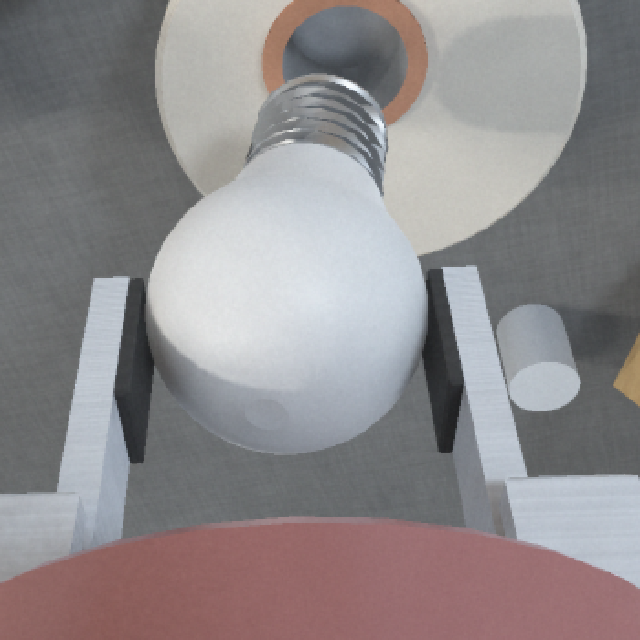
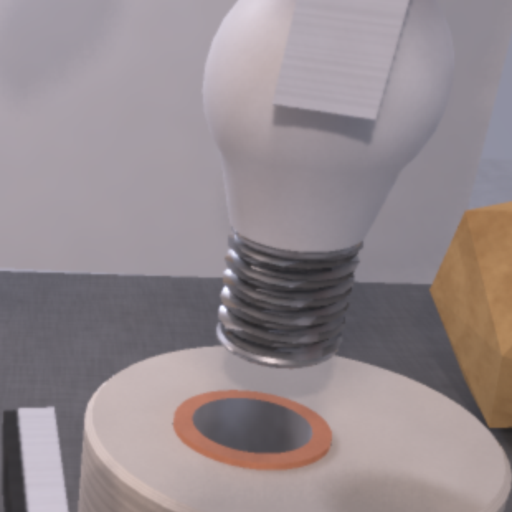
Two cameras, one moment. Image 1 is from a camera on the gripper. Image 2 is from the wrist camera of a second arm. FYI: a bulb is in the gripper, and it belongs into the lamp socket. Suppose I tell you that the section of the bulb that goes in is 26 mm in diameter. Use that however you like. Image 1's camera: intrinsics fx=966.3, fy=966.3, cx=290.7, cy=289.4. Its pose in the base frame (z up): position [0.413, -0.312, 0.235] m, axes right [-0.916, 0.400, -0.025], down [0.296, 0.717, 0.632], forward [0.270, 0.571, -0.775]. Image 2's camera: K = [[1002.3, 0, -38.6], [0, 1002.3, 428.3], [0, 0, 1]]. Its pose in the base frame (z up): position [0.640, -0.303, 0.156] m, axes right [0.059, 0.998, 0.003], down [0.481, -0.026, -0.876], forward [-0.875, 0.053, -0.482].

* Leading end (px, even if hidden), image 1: (322, 130)
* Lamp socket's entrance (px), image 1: (344, 66)
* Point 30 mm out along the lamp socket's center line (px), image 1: (347, 139)
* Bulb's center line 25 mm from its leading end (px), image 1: (308, 204)
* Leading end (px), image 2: (276, 339)
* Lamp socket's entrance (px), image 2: (251, 424)
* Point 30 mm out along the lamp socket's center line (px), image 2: (271, 300)
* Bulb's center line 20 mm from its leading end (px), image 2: (292, 252)
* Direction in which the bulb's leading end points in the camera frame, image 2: [0.02, 0.82, 0.57]
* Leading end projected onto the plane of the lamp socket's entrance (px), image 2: (260, 435)
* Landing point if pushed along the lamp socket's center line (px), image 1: (322, 76)
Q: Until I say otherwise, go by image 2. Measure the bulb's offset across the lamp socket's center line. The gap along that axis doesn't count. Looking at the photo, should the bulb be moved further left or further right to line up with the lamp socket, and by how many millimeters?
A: Further left, 2.2 mm
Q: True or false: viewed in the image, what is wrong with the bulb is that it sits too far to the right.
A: True
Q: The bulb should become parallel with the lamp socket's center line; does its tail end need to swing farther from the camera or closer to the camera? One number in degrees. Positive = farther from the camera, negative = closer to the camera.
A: 5.9
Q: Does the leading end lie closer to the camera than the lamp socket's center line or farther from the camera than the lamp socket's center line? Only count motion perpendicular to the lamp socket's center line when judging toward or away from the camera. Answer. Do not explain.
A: Closer
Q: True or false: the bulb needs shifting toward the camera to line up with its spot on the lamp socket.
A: False
